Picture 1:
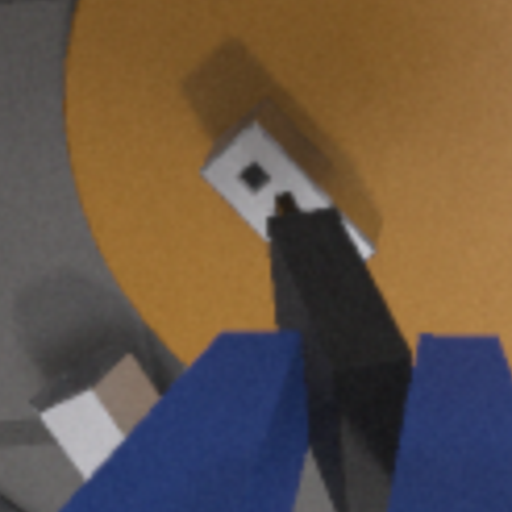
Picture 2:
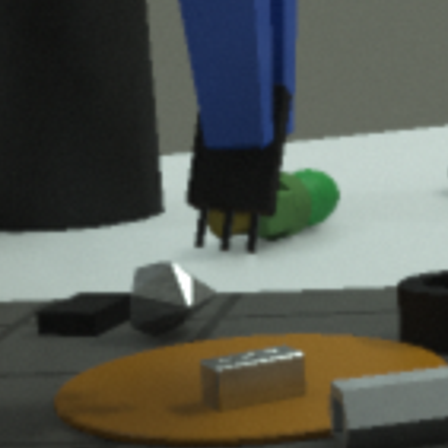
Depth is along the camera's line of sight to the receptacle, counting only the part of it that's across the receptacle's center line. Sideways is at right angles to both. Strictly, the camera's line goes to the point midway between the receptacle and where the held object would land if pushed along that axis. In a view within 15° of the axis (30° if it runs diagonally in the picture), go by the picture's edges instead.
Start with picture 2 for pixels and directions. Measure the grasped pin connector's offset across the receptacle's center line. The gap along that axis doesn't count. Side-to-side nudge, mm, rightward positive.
3.6 mm
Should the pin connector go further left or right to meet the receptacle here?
right
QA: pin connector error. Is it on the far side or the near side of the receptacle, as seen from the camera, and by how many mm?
Far side, 4.3 mm
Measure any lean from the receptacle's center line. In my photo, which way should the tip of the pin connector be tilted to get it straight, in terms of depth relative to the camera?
Away from the camera
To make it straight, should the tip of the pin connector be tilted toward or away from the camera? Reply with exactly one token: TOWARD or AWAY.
AWAY
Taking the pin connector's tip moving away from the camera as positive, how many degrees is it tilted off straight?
-18°
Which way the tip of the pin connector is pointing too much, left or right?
It points too much to the left.
